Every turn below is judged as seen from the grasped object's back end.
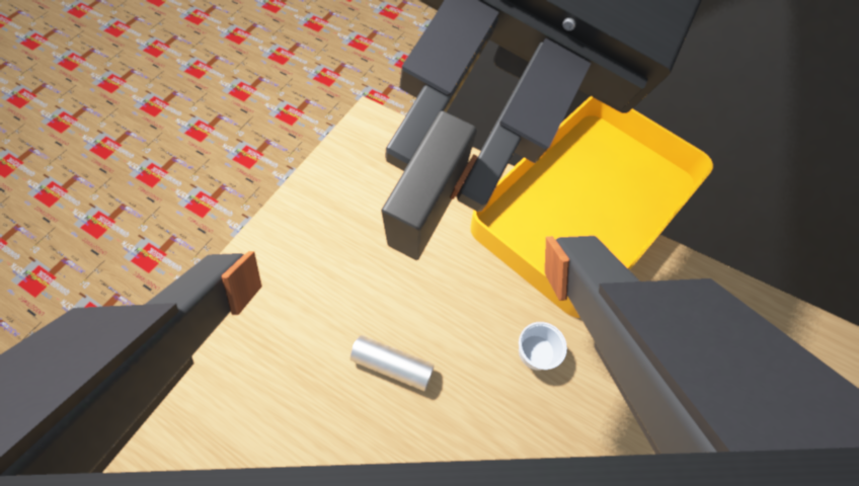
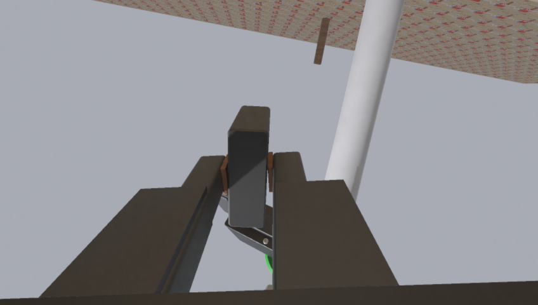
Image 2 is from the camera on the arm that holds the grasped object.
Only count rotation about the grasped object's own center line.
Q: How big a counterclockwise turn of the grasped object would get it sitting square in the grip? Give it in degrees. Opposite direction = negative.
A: 6.0
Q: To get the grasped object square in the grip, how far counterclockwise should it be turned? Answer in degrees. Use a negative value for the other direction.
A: 6.0
